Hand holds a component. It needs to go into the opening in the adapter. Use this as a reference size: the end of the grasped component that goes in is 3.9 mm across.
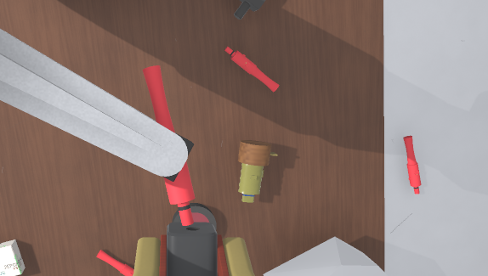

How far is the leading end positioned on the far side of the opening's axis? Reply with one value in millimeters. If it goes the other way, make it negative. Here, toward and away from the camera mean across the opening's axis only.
2
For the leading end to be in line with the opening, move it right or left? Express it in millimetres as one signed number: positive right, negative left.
2
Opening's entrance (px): [193, 228]
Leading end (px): [188, 224]
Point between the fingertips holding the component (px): [183, 161]
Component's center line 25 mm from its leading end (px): [170, 148]
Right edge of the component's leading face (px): [193, 222]
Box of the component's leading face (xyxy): [182, 222, 193, 226]
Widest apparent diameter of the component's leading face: 12 px
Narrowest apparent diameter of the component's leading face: 3 px
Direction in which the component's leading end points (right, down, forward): [0.23, 0.97, 0.05]
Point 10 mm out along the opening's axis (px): [193, 197]
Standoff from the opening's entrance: 1 mm
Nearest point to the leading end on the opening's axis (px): [193, 225]
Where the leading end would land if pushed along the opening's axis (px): [188, 227]
